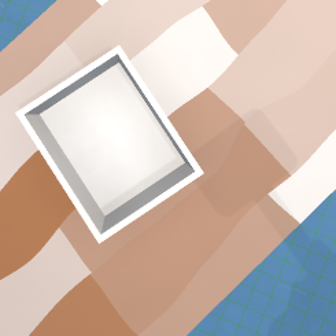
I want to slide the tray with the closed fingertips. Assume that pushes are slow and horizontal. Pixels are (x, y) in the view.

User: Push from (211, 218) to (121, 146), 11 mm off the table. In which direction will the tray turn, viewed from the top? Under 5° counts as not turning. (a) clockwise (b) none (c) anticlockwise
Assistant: b
